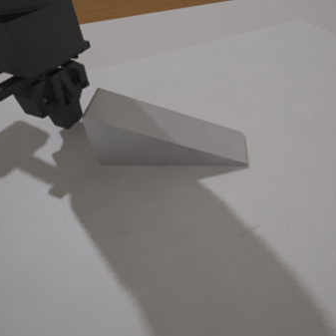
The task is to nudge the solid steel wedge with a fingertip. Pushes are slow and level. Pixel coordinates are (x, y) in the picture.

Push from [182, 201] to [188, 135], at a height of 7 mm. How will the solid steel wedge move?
It slides, and turns counterclockwise by about 40° (seen from above).
